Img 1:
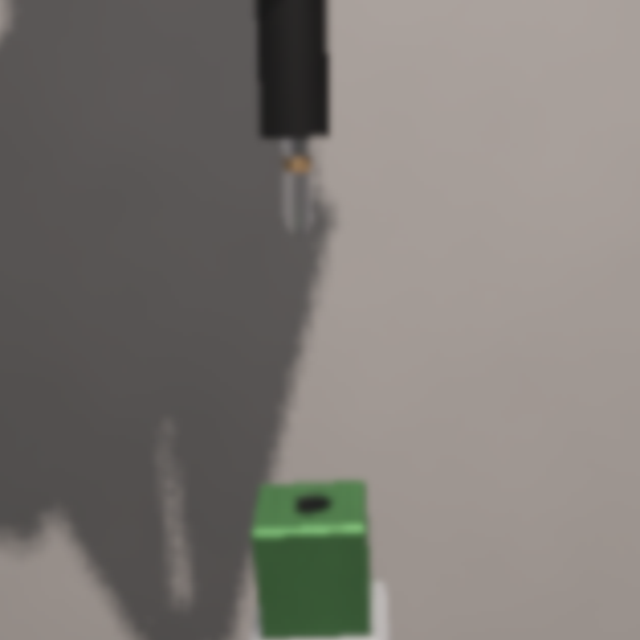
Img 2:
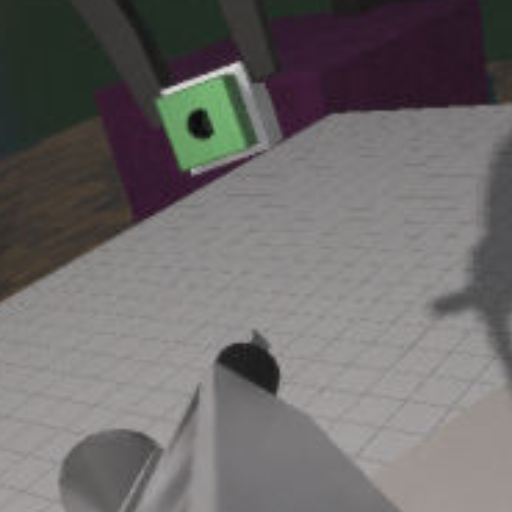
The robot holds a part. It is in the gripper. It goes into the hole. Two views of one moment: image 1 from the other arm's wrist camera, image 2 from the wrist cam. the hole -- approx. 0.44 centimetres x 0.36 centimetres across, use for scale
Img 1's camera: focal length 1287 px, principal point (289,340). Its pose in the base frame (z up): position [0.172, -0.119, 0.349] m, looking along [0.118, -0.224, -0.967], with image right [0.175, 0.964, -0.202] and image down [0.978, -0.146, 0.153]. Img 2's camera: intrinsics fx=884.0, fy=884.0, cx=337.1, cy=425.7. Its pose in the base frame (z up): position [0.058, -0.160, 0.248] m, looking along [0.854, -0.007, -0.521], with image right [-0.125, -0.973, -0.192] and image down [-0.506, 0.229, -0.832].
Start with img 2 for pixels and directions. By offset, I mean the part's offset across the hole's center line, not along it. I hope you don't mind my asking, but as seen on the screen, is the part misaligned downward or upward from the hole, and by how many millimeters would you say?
Downward, 28.7 mm
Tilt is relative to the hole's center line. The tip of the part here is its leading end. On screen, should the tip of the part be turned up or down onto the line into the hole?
down
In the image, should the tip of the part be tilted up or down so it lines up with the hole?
down
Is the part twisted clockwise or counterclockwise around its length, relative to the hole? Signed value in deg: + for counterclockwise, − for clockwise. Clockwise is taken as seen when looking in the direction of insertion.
26
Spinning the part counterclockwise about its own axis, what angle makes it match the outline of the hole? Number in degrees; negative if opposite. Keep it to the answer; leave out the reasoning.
-26
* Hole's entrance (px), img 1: (310,504)
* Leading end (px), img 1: (297,233)
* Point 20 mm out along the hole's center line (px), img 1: (295,324)
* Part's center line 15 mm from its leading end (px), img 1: (294,110)
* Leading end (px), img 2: (258,338)
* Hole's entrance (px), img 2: (201,124)
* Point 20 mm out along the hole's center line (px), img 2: (174,133)
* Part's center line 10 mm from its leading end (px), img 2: (249,366)
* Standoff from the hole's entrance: 21.8 mm
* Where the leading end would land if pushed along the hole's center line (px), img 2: (274,302)
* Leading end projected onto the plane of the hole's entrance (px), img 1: (311,399)
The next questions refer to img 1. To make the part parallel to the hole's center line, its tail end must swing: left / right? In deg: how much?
Left, 3 degrees
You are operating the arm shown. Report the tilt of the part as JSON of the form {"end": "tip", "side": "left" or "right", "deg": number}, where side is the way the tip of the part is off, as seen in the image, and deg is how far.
{"end": "tip", "side": "left", "deg": 3}
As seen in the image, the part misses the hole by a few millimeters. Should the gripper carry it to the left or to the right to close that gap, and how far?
To the left, 1.1 mm
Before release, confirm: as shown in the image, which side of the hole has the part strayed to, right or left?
Right
